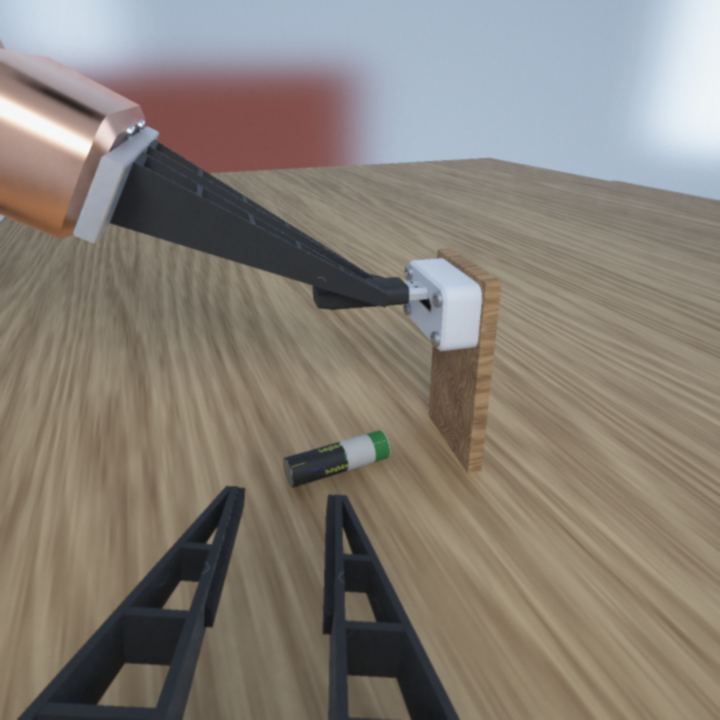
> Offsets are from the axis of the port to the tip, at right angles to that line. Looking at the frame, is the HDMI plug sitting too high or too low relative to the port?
Too high
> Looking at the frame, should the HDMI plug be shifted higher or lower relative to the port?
Lower
